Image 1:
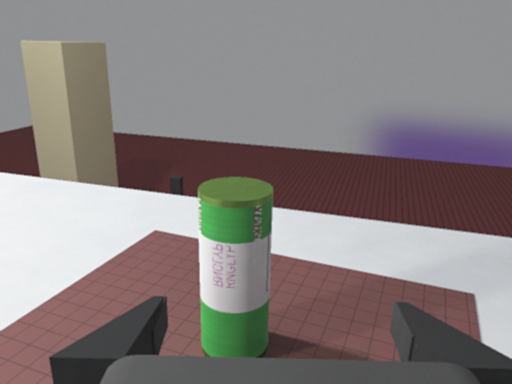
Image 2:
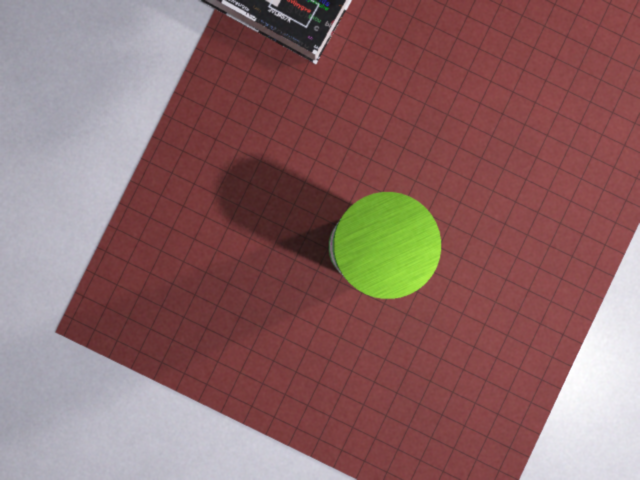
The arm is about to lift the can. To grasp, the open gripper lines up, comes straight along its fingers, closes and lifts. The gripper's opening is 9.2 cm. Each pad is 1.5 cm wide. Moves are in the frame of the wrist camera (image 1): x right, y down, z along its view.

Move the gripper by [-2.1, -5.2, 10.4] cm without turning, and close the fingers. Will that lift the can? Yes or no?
No
